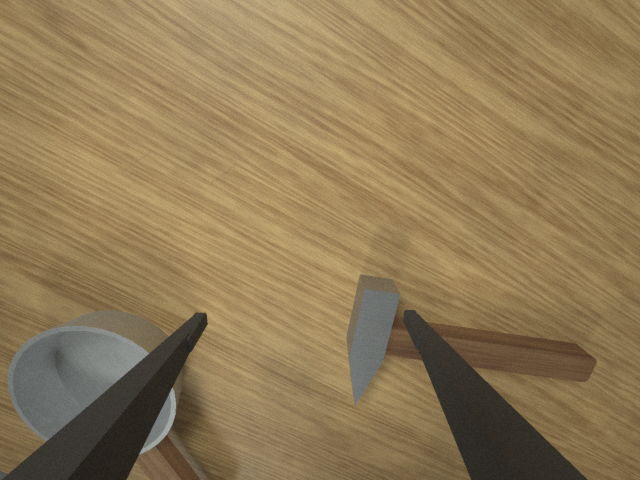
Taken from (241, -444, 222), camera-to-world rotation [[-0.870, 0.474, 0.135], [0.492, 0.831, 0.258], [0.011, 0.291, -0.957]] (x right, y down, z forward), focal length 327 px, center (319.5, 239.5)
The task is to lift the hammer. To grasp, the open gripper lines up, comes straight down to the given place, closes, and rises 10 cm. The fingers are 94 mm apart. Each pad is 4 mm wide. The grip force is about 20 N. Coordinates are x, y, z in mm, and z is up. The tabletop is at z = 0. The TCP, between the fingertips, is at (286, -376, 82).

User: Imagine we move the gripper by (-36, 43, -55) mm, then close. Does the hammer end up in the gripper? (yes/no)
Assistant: no
